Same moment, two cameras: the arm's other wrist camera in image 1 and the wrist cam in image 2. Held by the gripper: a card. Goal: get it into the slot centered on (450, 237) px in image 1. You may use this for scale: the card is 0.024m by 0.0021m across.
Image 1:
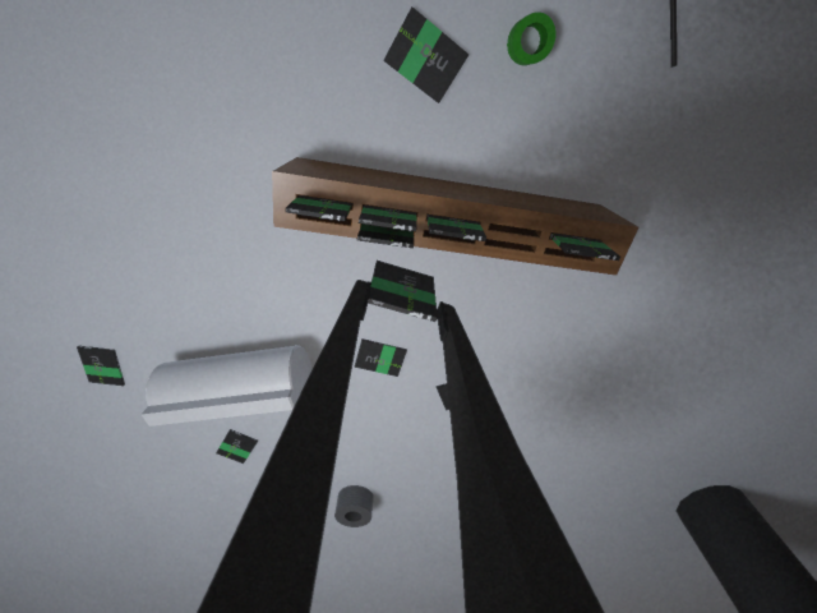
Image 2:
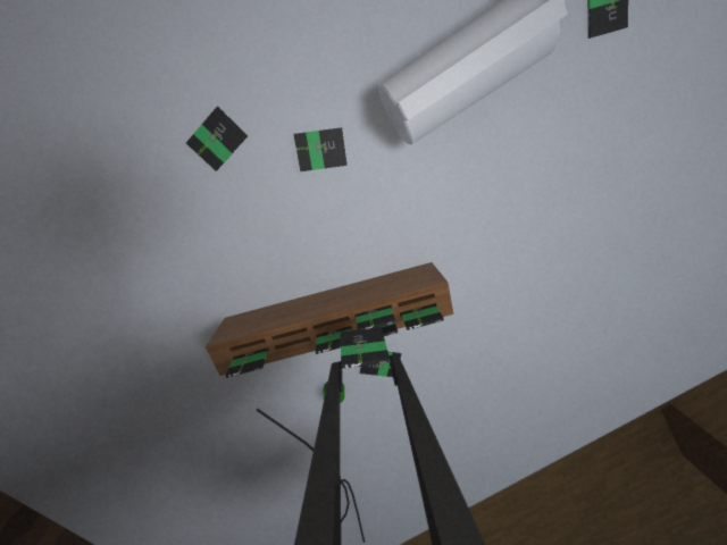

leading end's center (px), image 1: (404, 270)
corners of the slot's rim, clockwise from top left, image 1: (424, 230), (476, 237), (475, 243), (423, 236)
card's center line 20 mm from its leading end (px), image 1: (403, 293)
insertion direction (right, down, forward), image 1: [0.00, -0.50, 0.87]
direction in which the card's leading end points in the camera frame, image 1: [0.02, -0.50, 0.87]
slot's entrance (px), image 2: (331, 323)
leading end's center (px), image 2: (360, 330)
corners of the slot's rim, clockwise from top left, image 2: (312, 326), (348, 316), (349, 320), (313, 329)
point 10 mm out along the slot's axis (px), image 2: (330, 330)
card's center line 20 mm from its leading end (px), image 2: (363, 350)
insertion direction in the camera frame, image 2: [-0.07, -0.35, 0.93]
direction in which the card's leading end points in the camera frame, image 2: [-0.08, -0.34, 0.94]
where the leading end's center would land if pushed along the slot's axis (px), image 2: (357, 307)
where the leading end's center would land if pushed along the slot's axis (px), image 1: (405, 243)

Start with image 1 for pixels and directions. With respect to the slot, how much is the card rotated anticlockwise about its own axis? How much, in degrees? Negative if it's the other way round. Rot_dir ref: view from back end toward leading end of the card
-9

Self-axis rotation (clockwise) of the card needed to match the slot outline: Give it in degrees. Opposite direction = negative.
-9
